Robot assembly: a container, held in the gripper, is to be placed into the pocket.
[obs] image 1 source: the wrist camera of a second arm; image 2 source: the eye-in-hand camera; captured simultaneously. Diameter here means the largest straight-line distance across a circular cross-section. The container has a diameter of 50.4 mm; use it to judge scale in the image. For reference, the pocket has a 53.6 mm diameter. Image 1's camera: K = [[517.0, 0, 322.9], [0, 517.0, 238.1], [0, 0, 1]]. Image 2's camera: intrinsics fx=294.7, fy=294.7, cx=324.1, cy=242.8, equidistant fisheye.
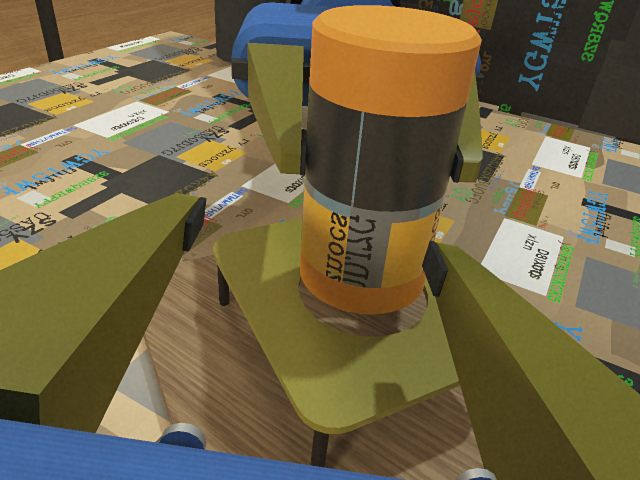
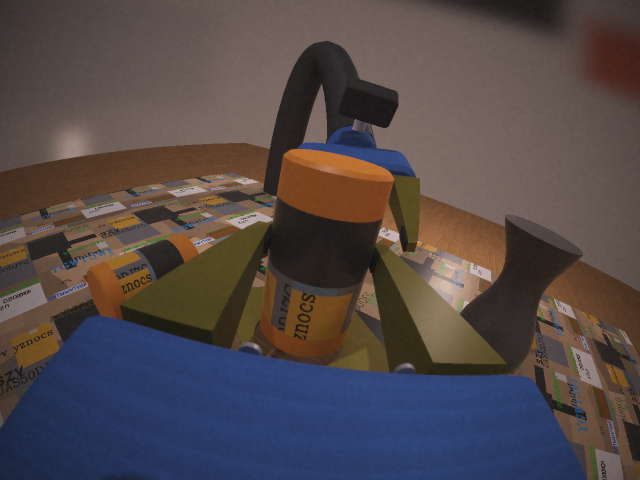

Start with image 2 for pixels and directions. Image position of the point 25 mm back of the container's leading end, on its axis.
(310, 293)
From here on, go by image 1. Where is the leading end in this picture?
(361, 274)
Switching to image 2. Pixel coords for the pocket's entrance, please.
(298, 336)
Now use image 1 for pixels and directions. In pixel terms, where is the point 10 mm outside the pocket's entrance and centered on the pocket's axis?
(366, 270)
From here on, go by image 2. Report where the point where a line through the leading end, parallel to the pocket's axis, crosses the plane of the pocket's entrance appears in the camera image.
(301, 337)
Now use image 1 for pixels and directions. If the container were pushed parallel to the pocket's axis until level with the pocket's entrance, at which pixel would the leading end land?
(359, 288)
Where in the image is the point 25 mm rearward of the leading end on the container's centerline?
(368, 223)
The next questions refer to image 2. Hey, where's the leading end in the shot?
(303, 328)
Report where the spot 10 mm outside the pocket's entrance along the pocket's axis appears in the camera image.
(301, 324)
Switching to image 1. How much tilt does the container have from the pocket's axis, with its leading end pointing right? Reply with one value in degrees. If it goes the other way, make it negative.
0
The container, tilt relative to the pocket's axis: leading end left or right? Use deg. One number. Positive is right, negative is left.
0
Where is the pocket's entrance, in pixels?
(363, 289)
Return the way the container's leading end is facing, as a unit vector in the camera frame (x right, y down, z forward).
[-0.07, 0.82, 0.57]
